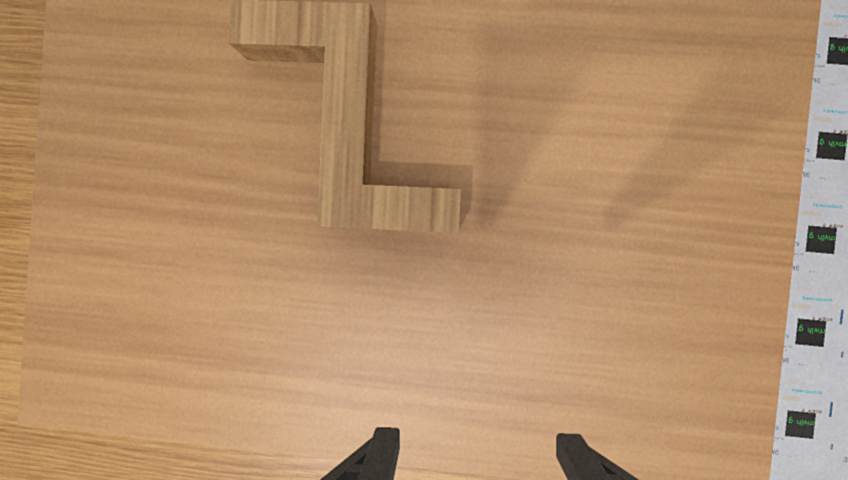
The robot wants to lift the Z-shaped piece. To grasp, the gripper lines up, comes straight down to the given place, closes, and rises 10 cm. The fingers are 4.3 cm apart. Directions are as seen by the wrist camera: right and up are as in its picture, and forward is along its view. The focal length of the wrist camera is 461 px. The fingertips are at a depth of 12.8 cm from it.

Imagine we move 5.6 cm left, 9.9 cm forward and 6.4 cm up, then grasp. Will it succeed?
No

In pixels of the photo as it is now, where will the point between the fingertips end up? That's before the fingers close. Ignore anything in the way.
(341, 224)

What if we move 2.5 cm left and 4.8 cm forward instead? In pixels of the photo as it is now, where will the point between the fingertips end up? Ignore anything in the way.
(397, 387)
